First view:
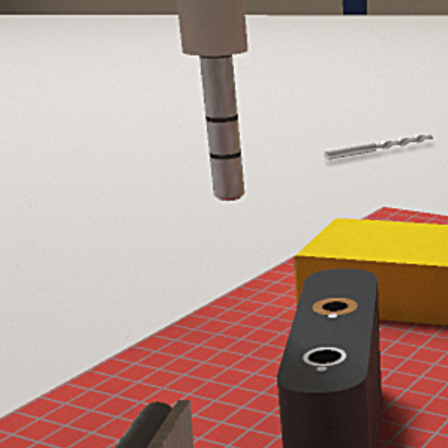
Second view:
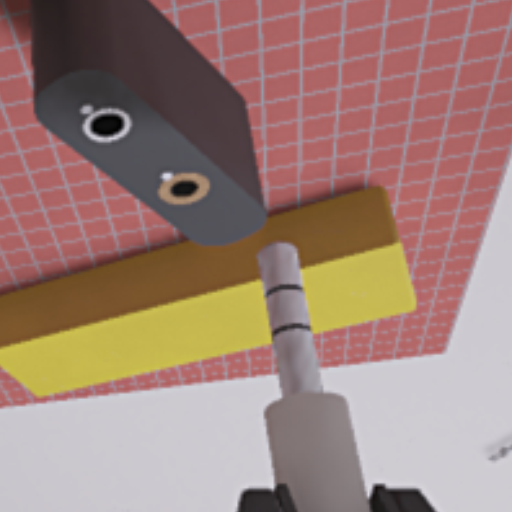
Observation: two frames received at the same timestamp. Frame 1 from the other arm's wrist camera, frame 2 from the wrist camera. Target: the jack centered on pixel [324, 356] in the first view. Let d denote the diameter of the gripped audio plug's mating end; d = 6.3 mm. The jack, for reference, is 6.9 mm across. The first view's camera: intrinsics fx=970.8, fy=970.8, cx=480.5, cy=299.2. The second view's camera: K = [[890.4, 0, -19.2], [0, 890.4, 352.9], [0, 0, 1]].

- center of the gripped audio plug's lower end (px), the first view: [229, 198]
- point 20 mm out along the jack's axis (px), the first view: [319, 264]
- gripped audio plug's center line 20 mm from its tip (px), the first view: [220, 102]
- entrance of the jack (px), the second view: [107, 125]
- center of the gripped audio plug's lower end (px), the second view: [275, 249]
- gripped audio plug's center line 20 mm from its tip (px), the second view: [294, 351]
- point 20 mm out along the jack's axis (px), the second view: [114, 211]
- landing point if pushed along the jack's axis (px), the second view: [252, 124]
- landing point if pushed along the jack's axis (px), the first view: [241, 321]
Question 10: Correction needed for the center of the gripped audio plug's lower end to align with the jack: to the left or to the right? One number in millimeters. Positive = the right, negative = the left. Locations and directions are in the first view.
17
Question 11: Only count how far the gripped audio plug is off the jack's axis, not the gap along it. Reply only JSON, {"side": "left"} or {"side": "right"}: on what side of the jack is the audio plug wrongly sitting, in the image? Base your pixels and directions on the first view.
{"side": "left"}
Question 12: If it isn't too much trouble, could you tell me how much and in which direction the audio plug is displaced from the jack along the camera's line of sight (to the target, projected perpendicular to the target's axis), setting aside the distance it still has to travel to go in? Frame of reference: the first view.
22 mm away from the camera
